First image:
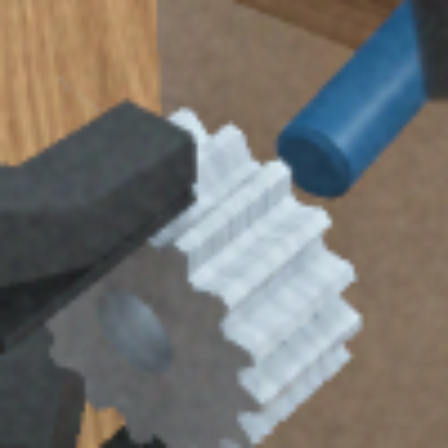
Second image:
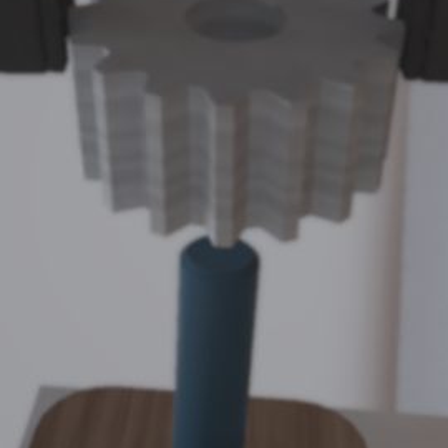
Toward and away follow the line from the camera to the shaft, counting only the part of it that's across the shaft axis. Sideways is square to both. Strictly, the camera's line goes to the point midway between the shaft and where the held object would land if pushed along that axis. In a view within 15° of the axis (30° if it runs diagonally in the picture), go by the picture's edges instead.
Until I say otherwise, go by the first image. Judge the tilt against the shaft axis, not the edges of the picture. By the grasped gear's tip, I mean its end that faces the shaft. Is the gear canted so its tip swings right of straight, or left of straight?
Right

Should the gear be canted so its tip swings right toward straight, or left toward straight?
Left

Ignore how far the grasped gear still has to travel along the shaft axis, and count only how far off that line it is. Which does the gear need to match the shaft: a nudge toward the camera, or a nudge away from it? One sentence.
It needs a nudge toward the camera.

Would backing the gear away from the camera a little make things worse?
Yes
